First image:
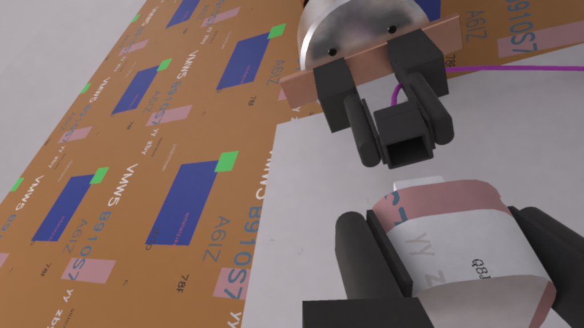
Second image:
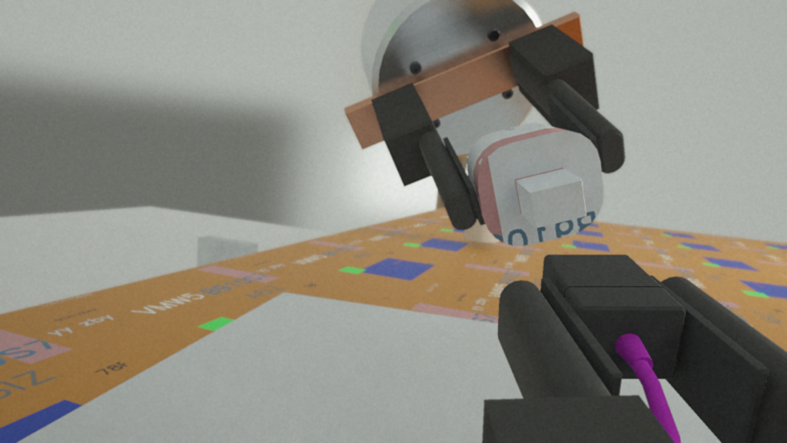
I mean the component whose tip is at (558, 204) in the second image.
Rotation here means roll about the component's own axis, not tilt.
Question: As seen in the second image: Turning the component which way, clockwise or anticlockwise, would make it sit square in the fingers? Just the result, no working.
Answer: anticlockwise
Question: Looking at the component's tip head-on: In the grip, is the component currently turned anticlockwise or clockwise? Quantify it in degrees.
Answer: clockwise, 8°
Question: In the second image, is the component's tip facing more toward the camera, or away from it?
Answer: toward
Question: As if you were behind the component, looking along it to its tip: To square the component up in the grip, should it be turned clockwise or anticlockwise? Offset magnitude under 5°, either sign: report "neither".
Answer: clockwise
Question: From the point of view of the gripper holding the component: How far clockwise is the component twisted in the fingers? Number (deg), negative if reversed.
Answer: -8
